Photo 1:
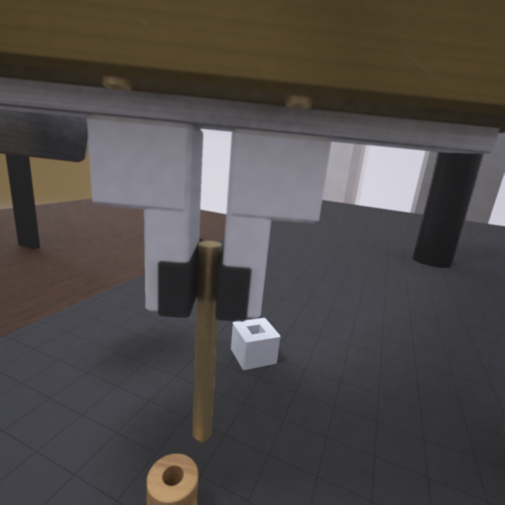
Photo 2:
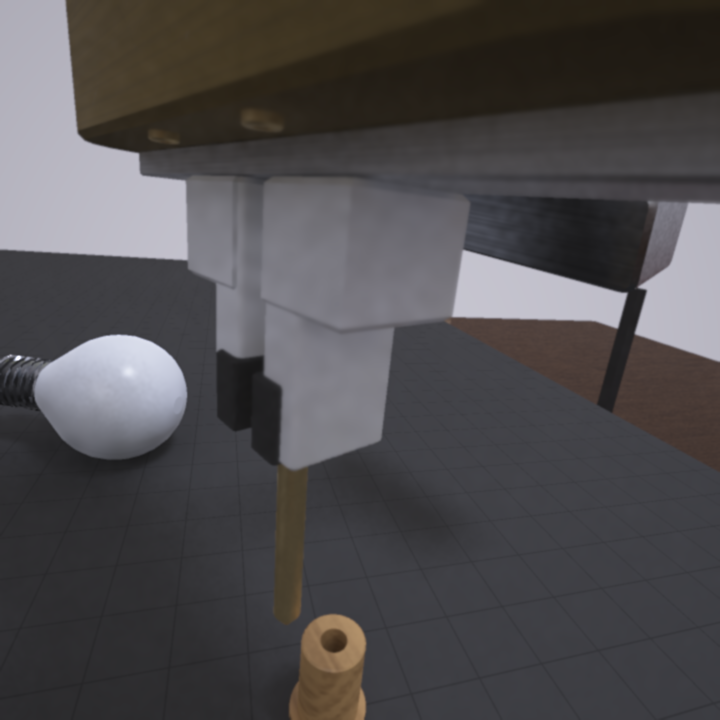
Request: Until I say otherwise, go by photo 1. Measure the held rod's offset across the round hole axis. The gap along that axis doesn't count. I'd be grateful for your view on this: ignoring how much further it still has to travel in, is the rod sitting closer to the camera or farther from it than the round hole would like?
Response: farther
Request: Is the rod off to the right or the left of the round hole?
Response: It's off to the right.
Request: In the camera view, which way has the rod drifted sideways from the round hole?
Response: To the right
